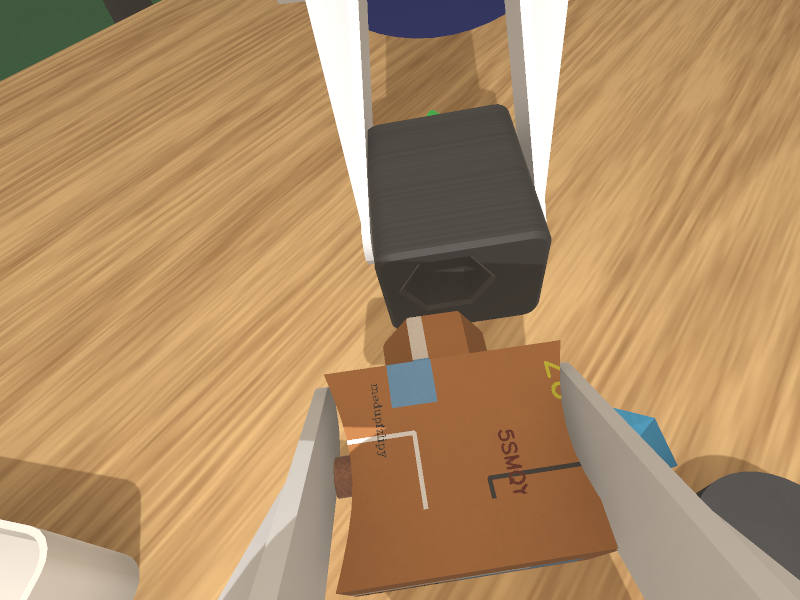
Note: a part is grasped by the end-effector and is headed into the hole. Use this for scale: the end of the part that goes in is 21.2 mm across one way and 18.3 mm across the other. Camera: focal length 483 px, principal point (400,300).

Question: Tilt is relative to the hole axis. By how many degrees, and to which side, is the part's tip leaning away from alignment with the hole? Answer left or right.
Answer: 2 degrees, left
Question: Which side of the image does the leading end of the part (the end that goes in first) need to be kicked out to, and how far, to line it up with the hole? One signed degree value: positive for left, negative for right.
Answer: -2°
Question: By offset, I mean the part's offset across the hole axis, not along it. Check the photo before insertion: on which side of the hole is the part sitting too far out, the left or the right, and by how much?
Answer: The left, 5.3 mm
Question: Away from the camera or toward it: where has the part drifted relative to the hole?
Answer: Toward it
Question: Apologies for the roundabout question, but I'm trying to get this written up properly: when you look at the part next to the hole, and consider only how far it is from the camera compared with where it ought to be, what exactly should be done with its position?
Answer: Move it farther from the camera
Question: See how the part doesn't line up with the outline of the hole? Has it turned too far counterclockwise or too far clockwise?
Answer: clockwise
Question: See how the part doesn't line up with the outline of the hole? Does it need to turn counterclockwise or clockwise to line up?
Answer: counterclockwise
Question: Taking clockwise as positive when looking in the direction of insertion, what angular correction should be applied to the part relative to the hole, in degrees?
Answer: -5°
